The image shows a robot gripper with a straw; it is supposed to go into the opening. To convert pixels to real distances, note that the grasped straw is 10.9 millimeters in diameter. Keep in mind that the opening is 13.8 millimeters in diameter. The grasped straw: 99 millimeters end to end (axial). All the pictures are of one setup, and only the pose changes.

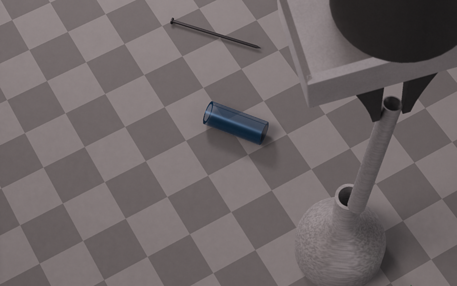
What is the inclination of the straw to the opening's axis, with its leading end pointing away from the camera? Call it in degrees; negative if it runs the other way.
-9.1

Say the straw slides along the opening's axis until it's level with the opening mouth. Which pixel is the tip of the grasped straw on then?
[355, 210]

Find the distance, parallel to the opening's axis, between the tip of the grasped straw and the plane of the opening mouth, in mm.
6.6 mm

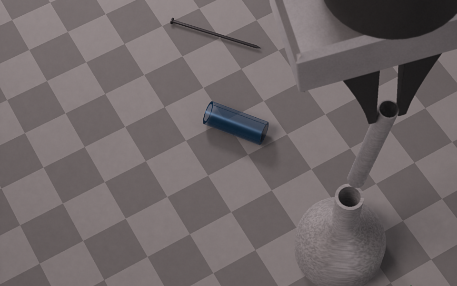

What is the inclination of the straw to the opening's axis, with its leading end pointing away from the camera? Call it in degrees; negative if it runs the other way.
3.9

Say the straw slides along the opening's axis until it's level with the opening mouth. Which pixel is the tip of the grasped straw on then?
[354, 188]

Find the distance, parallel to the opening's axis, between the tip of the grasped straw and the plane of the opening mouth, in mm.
11.7 mm
